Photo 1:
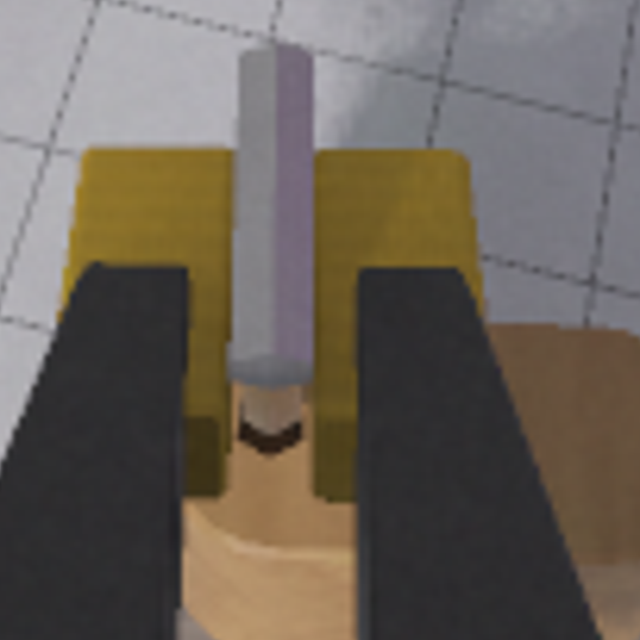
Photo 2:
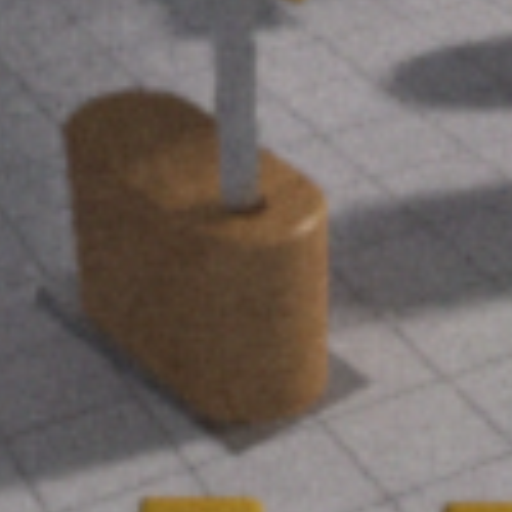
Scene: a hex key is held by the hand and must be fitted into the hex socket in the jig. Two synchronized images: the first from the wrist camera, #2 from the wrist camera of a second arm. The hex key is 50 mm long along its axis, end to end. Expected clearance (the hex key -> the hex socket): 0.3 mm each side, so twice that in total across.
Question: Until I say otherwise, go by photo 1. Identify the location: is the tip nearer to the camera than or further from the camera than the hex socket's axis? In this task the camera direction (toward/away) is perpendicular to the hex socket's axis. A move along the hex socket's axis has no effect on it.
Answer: further
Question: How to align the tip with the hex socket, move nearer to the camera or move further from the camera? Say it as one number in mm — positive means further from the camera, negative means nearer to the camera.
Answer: -0.9
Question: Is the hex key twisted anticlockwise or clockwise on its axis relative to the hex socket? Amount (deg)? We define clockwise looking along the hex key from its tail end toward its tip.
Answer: 0°
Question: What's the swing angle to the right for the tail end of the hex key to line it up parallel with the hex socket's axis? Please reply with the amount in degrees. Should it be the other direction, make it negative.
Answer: 0
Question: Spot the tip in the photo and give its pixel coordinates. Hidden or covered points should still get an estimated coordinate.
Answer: [271, 404]
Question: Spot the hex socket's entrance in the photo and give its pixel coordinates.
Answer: [270, 421]
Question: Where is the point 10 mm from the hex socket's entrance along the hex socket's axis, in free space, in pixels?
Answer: [271, 370]
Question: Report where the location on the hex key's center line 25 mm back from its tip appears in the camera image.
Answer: [273, 266]
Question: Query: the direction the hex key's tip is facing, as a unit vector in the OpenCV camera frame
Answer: [-0.01, 0.60, 0.80]
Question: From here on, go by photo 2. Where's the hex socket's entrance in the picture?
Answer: [246, 204]
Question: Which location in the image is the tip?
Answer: [239, 199]
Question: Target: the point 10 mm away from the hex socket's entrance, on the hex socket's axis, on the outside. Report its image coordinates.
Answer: [243, 132]
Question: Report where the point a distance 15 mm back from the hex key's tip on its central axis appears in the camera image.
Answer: [235, 89]
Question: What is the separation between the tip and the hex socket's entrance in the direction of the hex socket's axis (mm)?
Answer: 1.1 mm
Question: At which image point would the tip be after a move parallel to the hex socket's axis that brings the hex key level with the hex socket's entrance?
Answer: [240, 207]
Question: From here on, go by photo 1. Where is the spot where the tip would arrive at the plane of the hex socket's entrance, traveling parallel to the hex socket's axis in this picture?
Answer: [271, 409]
